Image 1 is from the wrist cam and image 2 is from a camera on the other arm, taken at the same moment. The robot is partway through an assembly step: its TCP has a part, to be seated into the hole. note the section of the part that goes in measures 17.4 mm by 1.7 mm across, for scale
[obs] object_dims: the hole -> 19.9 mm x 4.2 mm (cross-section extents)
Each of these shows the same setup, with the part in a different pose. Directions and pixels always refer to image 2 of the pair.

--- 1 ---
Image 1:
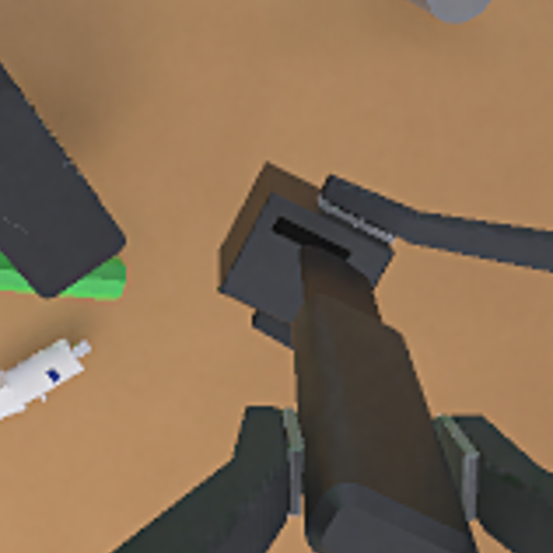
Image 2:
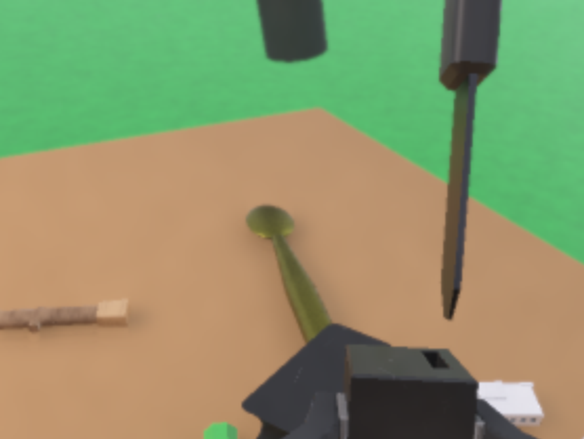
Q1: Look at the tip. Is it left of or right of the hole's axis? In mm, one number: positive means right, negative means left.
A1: 2

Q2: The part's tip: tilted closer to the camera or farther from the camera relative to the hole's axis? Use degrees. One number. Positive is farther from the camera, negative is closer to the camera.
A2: -2

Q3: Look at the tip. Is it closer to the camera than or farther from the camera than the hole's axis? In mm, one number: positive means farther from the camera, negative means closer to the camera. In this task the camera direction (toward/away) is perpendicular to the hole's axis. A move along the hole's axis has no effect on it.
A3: -3

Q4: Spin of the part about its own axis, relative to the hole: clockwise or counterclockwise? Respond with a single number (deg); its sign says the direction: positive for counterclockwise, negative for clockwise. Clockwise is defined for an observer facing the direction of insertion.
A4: 0
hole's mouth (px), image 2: (435, 359)

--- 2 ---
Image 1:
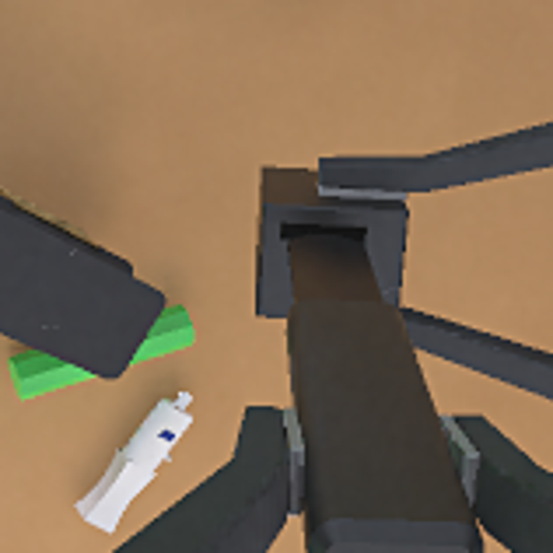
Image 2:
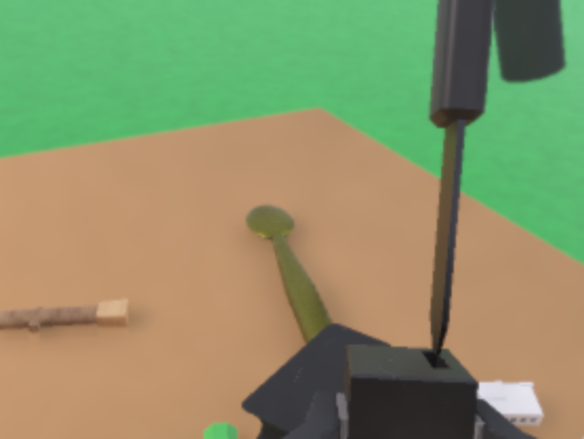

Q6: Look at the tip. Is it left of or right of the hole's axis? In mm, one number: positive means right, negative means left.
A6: 0

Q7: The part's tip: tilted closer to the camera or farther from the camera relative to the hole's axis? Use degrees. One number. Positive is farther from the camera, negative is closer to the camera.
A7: 0

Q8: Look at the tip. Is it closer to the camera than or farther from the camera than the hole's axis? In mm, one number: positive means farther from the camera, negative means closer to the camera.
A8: 0

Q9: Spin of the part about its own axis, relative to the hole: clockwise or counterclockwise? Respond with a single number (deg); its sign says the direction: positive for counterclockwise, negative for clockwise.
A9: 0
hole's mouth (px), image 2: (435, 359)

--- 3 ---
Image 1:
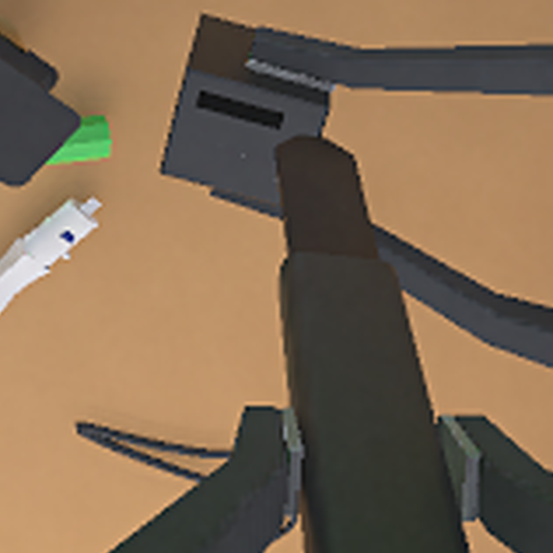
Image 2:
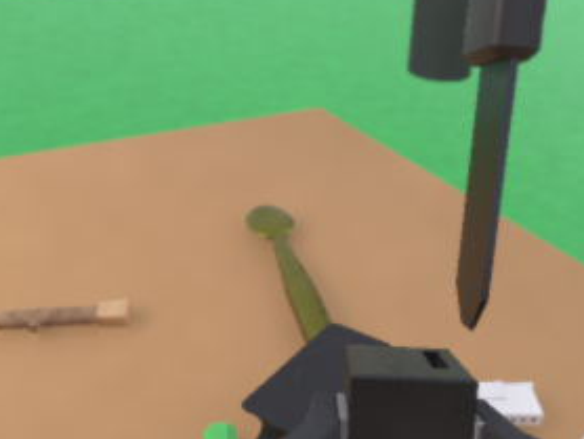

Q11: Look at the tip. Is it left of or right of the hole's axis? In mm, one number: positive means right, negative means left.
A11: 7

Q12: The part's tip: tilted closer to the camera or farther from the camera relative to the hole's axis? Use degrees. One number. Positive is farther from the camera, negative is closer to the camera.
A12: 5

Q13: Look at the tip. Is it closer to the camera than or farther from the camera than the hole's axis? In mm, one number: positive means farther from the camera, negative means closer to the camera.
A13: -15

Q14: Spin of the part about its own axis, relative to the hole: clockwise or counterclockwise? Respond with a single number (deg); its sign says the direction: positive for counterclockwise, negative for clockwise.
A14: 7
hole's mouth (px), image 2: (435, 359)

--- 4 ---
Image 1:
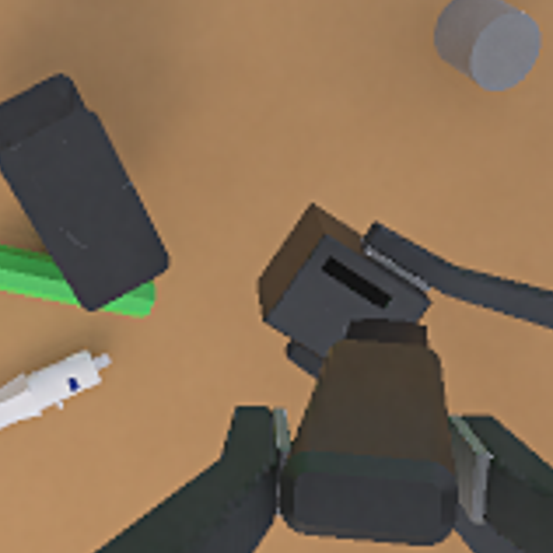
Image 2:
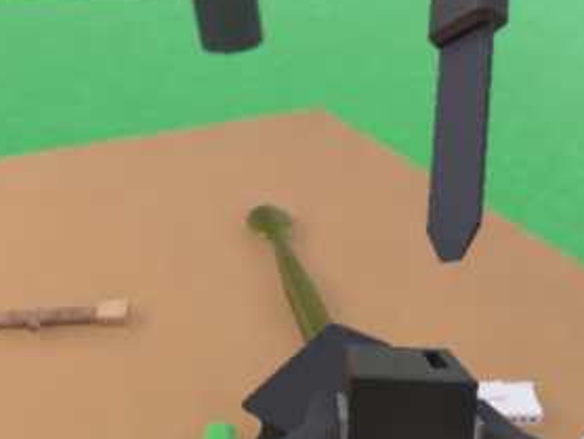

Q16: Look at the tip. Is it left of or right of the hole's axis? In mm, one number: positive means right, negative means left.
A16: 2

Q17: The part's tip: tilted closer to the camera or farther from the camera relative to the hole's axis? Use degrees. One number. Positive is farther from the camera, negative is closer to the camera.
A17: -14

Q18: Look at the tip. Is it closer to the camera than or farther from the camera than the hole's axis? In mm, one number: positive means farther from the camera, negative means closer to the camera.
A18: -5

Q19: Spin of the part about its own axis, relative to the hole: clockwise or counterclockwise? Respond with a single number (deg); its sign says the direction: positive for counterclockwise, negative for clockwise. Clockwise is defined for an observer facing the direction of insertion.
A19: 31
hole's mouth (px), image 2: (435, 359)
